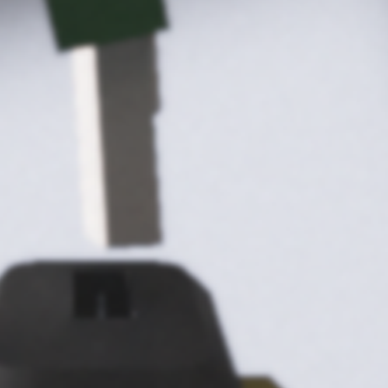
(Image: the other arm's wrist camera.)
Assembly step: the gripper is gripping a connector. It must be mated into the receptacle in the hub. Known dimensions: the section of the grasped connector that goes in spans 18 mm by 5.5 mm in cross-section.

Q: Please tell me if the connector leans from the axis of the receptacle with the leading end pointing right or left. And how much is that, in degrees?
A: 4° right
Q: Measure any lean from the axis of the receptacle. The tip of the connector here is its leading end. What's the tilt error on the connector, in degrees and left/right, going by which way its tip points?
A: 4° right
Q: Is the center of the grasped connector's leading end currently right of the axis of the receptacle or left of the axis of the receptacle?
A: Right
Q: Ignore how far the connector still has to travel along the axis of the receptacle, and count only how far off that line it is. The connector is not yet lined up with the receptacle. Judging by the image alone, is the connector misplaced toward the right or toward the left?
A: Toward the right
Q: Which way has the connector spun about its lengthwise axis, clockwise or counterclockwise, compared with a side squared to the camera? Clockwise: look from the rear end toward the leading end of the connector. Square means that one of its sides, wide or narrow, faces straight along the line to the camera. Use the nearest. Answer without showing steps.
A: Counterclockwise
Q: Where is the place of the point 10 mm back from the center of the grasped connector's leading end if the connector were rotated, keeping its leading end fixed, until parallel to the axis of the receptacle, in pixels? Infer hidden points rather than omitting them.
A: [122, 135]
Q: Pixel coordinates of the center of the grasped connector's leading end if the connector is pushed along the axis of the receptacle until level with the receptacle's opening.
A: [122, 292]
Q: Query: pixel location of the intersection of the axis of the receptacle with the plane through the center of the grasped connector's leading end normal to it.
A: [101, 241]
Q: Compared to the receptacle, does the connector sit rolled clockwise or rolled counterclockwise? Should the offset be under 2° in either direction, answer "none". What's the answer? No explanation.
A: Counterclockwise
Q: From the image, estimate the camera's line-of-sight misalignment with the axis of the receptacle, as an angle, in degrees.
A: 76
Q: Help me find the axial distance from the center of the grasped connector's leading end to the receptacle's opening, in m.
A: 0.0048
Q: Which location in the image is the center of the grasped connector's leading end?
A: [122, 241]
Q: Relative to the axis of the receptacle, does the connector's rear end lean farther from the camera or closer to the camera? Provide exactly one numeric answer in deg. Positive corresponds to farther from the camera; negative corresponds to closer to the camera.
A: 7
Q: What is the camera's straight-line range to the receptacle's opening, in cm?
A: 13.8 cm
